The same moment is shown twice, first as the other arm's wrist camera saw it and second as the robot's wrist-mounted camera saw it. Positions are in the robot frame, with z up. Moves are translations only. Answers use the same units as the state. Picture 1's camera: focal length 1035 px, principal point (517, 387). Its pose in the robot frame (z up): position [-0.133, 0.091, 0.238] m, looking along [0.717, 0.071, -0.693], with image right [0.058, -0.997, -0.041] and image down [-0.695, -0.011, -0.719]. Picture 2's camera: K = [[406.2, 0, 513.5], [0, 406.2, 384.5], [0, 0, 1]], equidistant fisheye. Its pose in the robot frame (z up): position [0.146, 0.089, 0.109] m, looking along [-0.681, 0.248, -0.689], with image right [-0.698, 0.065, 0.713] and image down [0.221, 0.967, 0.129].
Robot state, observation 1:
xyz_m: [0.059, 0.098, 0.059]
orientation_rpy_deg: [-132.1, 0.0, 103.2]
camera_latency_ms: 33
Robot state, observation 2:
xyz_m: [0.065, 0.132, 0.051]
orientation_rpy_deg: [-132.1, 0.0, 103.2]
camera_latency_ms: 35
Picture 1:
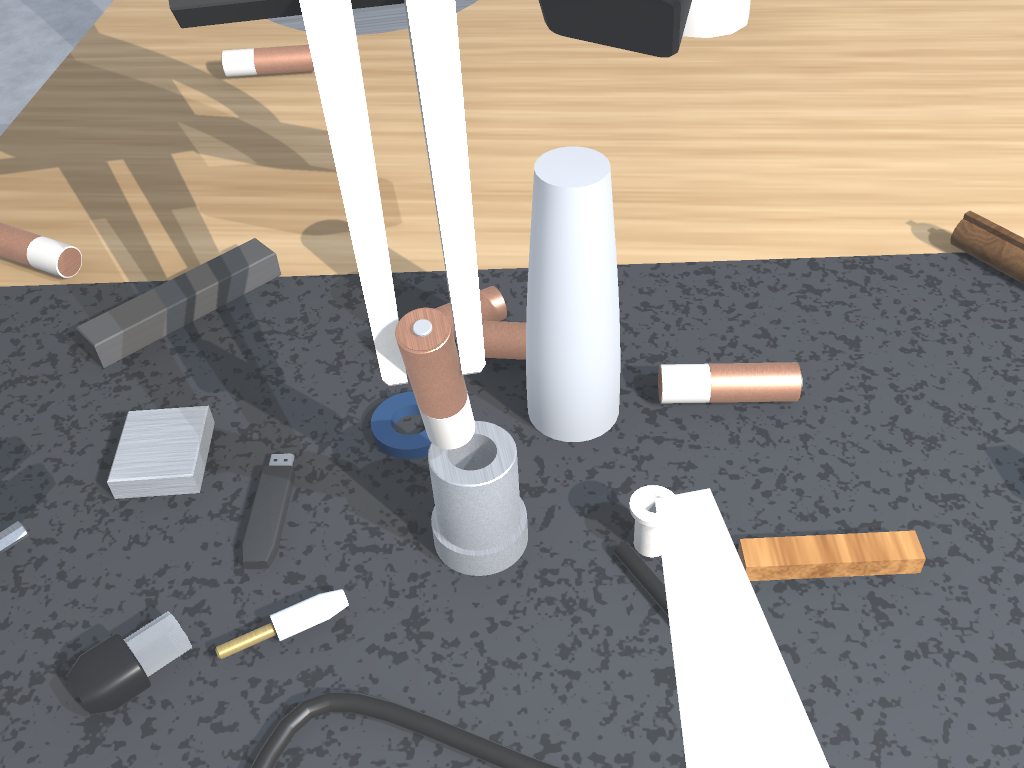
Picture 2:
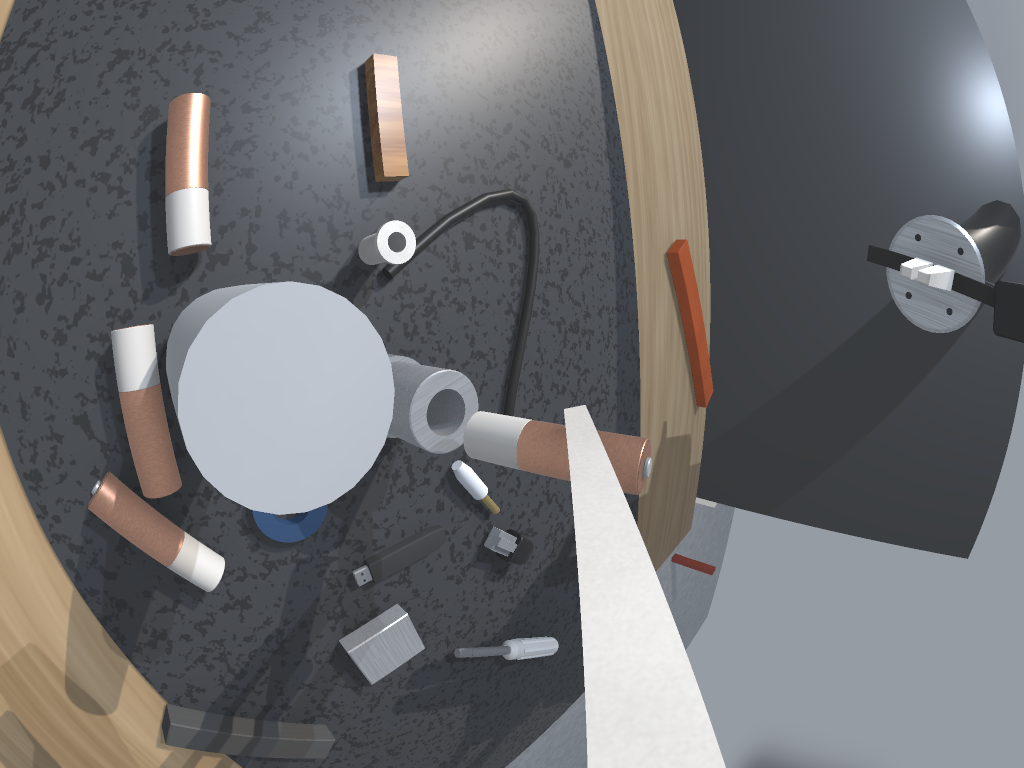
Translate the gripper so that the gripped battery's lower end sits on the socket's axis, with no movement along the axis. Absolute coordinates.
[0.067, 0.127, 0.051]

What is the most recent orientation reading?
[-132.1, 0.0, 103.2]

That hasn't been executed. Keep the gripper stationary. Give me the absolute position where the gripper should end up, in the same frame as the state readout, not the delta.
[0.065, 0.132, 0.051]
